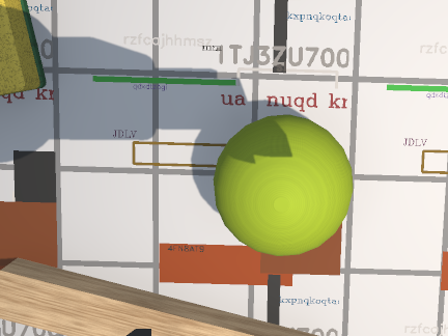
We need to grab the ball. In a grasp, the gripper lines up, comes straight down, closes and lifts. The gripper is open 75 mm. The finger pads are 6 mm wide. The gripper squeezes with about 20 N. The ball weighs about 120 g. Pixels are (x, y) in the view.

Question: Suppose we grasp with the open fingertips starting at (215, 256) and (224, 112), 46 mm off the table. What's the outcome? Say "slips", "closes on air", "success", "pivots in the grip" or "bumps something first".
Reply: slips
